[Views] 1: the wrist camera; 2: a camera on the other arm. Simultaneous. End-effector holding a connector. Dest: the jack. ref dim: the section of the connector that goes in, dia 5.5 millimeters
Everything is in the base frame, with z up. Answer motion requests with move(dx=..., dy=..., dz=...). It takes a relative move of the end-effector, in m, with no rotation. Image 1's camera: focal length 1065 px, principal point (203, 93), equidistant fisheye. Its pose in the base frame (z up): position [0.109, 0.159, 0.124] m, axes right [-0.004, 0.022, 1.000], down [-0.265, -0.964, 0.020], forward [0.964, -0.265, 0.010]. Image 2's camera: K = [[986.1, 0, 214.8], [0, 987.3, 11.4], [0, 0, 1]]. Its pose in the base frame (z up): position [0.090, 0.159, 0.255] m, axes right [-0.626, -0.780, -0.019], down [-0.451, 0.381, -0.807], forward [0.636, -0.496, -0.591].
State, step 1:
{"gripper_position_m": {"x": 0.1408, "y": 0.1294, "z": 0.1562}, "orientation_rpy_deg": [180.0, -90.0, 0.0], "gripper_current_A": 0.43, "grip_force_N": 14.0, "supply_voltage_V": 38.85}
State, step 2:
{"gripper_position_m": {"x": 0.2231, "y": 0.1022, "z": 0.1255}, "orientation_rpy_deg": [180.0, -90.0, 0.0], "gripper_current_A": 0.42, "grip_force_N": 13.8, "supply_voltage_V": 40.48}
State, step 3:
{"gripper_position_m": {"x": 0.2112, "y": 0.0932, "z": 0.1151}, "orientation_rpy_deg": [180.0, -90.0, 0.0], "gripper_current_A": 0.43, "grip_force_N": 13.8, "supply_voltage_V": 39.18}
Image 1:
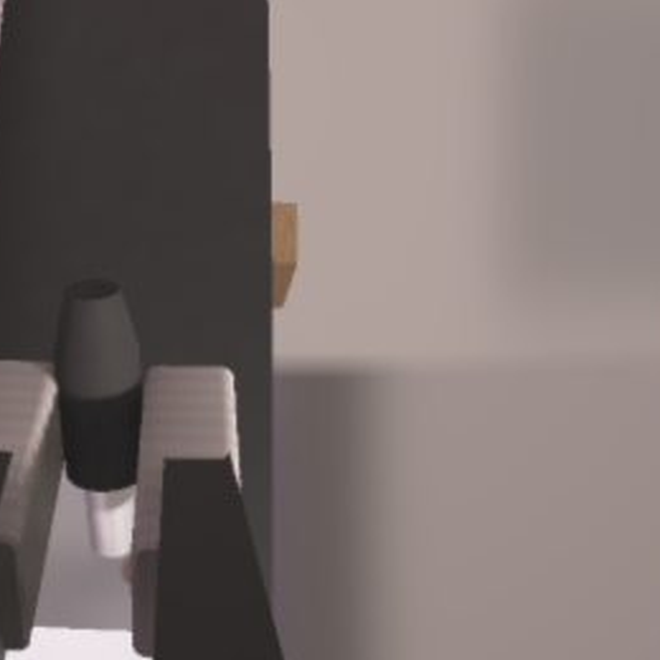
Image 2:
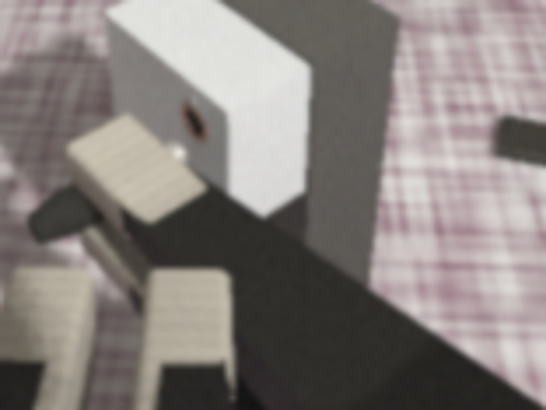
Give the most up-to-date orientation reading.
[180.0, -90.0, 0.0]
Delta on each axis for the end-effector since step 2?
{"x": -0.0119, "y": -0.0090, "z": -0.0104}
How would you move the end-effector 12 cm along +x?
move(dx=0.1200, dy=0.0000, dz=0.0000)
